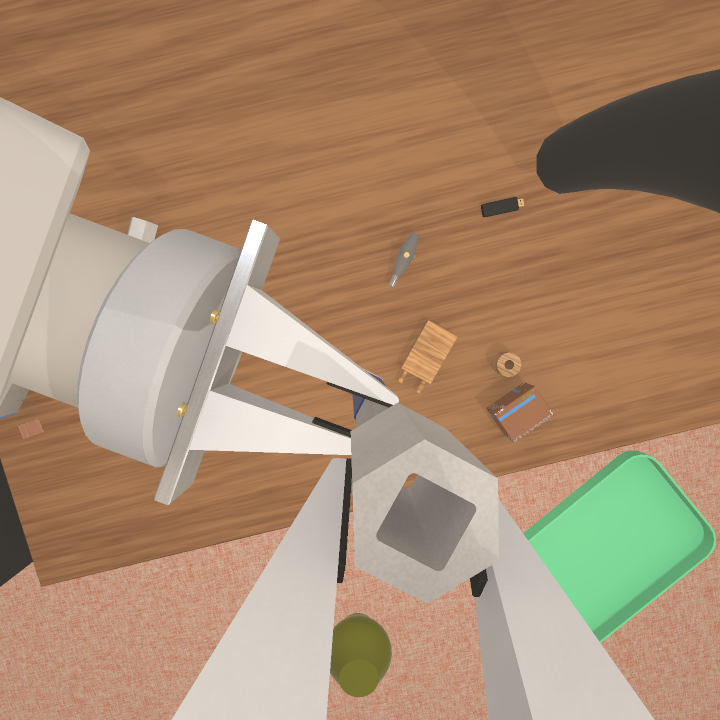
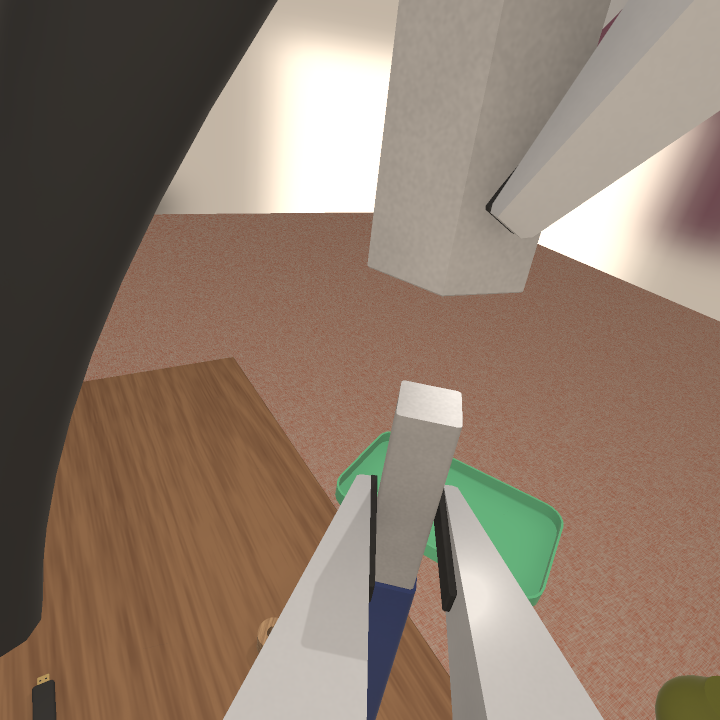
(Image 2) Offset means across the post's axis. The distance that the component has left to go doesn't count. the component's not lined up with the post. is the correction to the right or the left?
to the right
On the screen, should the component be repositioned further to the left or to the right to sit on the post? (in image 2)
It should be repositioned further to the right.
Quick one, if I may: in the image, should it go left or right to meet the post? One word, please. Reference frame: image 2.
right
